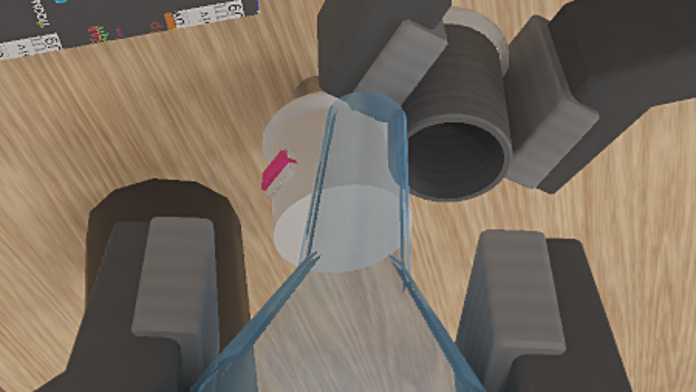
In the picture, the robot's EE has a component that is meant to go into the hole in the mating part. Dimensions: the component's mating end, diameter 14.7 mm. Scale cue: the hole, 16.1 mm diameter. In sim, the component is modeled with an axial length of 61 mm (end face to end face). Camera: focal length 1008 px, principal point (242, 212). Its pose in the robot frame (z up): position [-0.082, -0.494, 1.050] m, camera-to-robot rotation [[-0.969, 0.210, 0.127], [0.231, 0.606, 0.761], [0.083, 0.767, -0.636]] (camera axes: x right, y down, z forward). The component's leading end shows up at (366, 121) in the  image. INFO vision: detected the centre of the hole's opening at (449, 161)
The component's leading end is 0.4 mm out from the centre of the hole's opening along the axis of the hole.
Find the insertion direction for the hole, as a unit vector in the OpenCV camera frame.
[0.09, -0.73, 0.68]
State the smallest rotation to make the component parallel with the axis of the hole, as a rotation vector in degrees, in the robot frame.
[0, -3, 0]
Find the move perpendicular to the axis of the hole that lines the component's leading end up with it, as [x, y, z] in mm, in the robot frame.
[-11.0, 10.2, 2.7]
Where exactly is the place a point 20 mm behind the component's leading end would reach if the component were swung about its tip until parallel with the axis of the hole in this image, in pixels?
(365, 222)
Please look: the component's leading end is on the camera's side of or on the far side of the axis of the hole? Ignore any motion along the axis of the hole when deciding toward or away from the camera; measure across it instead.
Camera's side
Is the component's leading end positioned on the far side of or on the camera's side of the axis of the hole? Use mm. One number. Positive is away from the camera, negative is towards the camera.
-9
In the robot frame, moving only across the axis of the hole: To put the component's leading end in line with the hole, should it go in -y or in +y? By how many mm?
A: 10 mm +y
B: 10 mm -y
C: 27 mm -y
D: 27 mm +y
A
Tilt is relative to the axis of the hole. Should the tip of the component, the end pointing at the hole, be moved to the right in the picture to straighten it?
No
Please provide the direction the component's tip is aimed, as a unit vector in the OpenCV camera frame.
[0.13, -0.74, 0.66]
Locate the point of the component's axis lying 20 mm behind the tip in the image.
(358, 223)
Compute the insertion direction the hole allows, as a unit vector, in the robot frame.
[-0.15, 0.09, -0.98]
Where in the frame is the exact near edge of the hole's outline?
(450, 122)
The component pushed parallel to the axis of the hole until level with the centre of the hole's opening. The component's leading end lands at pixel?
(366, 119)
